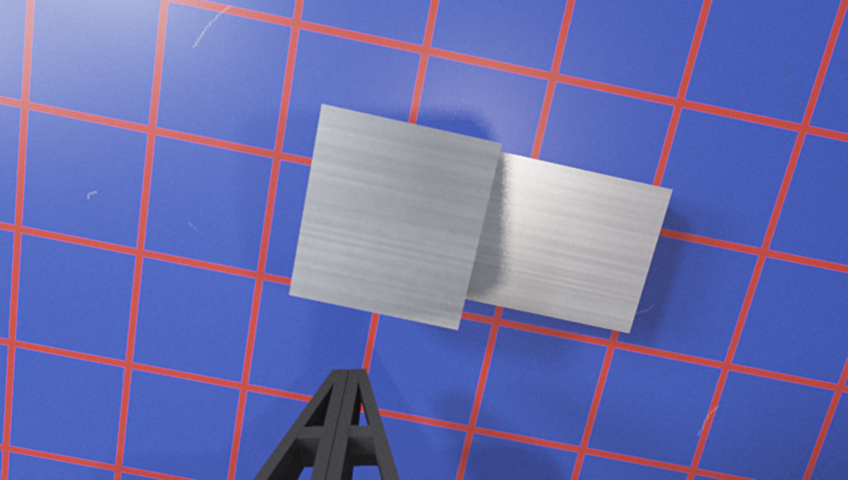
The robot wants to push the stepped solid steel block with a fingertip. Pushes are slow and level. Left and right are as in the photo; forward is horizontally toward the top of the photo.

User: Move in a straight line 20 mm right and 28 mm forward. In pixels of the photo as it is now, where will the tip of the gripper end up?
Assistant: (435, 265)

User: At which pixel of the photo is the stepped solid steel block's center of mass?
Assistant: (456, 221)

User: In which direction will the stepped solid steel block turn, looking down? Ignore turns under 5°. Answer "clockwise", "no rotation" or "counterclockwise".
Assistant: no rotation

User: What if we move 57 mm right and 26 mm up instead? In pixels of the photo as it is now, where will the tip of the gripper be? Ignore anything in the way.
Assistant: (633, 444)

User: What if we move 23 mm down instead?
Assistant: (363, 343)

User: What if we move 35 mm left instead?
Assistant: (206, 378)

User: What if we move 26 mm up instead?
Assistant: (326, 444)
